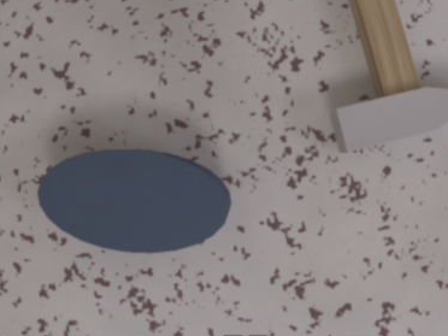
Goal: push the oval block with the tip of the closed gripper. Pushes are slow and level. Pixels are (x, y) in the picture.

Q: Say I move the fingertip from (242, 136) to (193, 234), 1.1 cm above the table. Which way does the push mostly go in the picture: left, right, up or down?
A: down

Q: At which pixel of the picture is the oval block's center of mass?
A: (137, 198)

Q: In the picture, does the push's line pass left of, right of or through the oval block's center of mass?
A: Right of it

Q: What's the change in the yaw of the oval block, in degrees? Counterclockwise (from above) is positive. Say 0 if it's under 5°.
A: -39
